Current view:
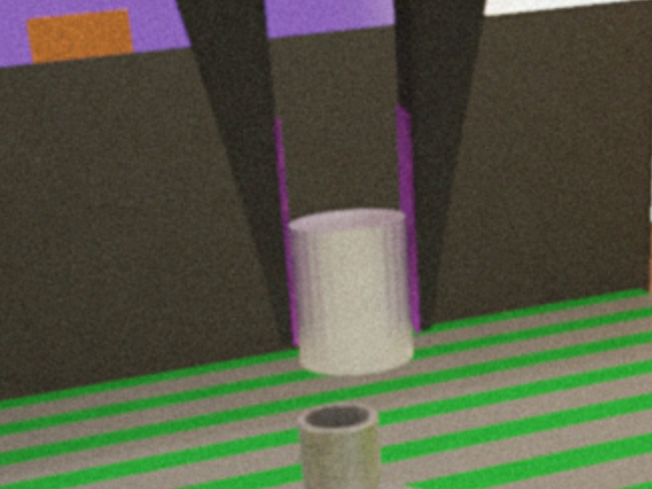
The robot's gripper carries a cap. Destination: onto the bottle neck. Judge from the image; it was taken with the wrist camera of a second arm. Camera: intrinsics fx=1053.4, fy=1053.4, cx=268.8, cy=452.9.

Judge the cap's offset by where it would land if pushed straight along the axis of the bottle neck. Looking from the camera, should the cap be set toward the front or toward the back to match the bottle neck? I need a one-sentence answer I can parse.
It should be set toward the front.

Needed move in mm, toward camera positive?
4.7 mm

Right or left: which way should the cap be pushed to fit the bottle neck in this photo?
It should be pushed to the left.

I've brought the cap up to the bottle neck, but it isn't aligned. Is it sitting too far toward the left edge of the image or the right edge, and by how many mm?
The right edge, 4.1 mm
